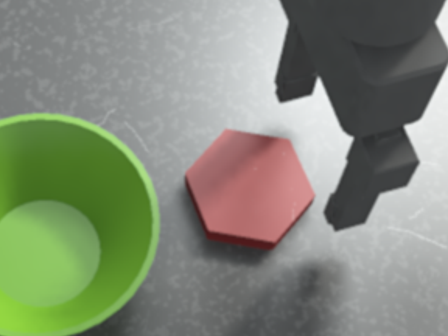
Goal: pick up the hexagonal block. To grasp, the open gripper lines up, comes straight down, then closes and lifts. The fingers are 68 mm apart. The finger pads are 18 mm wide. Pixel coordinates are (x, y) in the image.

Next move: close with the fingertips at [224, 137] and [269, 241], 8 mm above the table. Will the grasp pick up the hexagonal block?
No.
